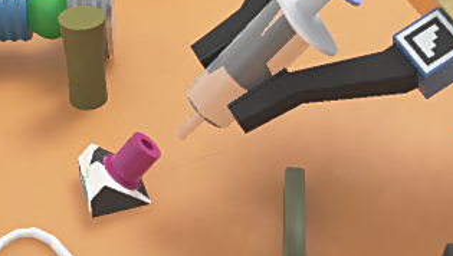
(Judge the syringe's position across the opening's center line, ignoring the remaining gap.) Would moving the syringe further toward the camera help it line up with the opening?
No
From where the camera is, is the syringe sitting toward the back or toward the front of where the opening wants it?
front
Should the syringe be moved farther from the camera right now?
Yes
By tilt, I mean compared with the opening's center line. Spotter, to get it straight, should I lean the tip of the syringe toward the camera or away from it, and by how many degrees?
Toward the camera, 10°
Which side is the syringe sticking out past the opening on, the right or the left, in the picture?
right
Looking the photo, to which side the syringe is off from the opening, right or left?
Right
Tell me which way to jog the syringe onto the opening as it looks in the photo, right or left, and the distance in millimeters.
Left, 6 millimeters
